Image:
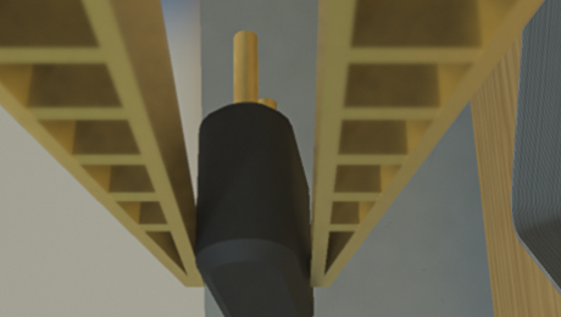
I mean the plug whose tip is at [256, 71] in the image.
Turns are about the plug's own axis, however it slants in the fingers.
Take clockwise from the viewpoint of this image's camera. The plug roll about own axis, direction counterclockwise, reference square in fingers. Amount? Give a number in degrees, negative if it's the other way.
9
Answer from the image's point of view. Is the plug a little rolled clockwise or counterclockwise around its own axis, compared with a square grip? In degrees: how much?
9° counterclockwise
